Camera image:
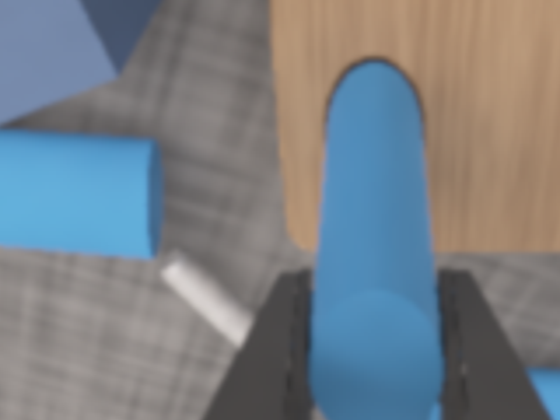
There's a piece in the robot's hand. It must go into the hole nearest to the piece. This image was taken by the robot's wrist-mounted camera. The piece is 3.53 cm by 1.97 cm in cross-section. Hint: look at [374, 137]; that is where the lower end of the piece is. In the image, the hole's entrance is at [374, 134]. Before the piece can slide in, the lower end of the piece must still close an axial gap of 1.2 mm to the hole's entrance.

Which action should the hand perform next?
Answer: It's lined up and straight, so push it straight in.
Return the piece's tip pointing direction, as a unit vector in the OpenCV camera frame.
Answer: [-0.04, -0.68, 0.73]
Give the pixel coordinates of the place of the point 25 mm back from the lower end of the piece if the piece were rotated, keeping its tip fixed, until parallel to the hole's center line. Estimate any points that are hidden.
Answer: [375, 209]
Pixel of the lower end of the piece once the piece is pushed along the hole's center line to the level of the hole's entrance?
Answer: [374, 134]
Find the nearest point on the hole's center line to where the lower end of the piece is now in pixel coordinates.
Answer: [374, 137]
